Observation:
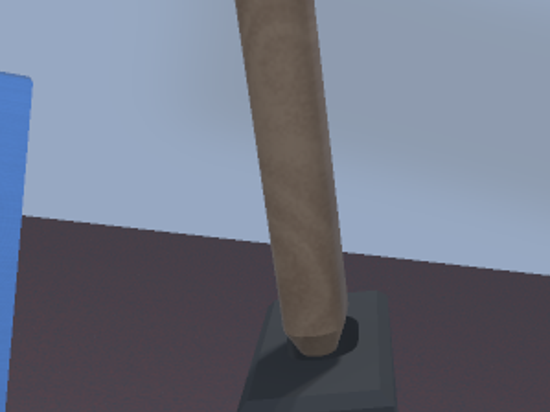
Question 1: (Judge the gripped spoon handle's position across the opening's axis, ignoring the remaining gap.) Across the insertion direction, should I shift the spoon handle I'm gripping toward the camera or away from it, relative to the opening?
I should shift it away from the camera.
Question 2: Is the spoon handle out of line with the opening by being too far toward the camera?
Yes
